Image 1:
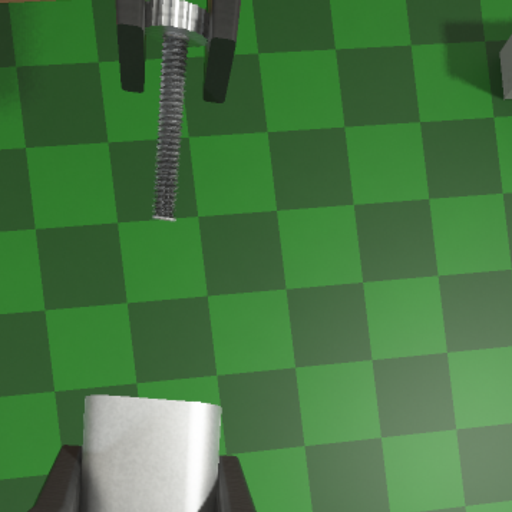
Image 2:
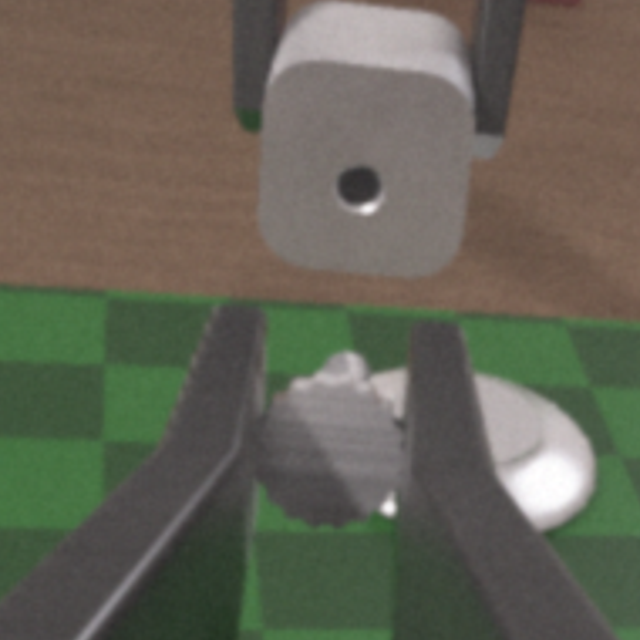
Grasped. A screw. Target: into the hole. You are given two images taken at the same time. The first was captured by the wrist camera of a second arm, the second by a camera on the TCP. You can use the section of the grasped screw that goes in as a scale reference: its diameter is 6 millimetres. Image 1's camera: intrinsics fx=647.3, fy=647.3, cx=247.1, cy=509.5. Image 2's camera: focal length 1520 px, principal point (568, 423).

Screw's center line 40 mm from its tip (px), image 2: (329, 452)
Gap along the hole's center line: 45.1 mm
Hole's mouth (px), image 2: (359, 188)
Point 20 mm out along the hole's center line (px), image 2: (352, 246)
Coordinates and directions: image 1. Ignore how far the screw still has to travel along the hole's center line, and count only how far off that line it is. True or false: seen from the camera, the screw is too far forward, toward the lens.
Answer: False
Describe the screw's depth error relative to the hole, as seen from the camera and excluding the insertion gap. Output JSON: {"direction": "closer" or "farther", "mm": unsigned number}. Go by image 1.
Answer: {"direction": "farther", "mm": 5.6}
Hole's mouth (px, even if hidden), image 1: (157, 407)
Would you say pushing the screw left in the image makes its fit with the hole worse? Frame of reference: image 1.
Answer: Yes
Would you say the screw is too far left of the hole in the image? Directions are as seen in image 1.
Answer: Yes
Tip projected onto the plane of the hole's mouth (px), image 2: (361, 224)
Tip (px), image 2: (346, 376)
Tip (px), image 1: (163, 220)
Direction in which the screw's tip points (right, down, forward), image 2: [-0.10, -0.21, 0.97]
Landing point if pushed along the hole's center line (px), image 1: (153, 409)
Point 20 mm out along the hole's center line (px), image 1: (161, 321)
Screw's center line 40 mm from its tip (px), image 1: (177, 19)
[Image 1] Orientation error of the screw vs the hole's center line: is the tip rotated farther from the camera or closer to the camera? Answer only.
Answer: Farther
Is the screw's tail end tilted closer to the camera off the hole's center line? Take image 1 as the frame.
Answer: Yes
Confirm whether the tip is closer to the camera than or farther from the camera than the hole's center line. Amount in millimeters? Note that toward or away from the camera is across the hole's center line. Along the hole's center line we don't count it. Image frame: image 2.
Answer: Farther, 5.5 mm
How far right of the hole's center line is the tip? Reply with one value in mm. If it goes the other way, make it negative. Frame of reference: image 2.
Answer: 0.9
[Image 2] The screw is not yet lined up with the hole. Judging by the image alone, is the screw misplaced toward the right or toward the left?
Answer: Toward the right
